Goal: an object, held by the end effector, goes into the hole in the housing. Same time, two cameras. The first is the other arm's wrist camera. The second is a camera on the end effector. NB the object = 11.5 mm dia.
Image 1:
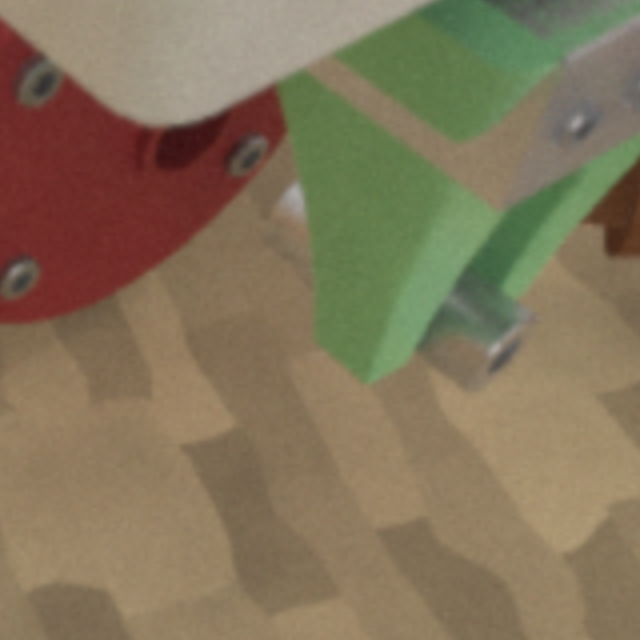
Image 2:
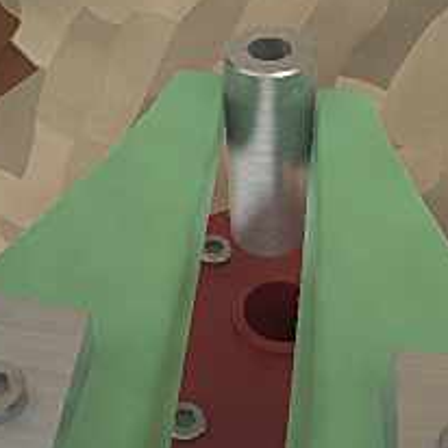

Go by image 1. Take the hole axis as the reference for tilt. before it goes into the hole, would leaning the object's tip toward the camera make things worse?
yes
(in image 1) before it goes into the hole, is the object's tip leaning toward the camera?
yes
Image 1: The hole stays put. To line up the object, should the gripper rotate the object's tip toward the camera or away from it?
Rotate the tip 4.7° away from the camera.
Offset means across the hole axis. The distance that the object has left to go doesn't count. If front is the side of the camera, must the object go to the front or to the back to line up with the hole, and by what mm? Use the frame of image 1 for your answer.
To the front, 4.9 mm.
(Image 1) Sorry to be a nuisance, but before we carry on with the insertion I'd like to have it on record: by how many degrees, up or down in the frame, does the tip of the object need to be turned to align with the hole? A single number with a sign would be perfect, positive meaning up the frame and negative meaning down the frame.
+3.6°
